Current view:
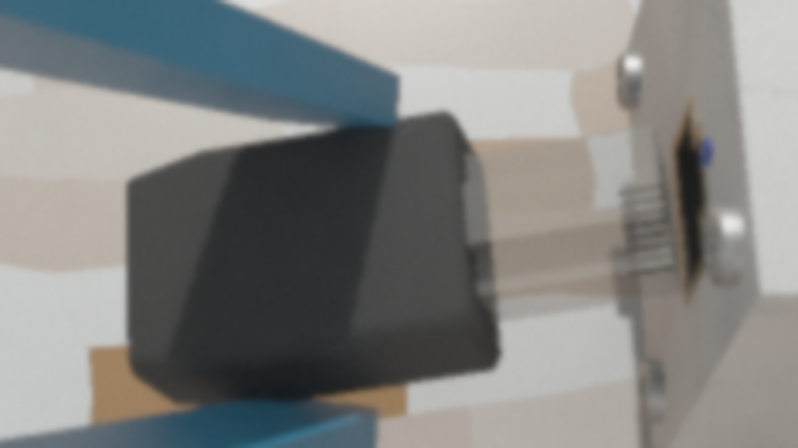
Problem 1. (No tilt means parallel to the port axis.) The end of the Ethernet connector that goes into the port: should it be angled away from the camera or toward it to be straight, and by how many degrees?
Away from the camera, 13°
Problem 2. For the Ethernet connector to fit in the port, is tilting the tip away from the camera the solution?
Yes
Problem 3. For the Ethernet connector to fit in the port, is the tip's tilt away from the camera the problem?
No
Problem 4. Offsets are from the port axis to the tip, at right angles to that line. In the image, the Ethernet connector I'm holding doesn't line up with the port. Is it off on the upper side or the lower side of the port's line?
lower
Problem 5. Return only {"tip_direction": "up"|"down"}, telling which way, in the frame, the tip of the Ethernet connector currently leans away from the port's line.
{"tip_direction": "up"}
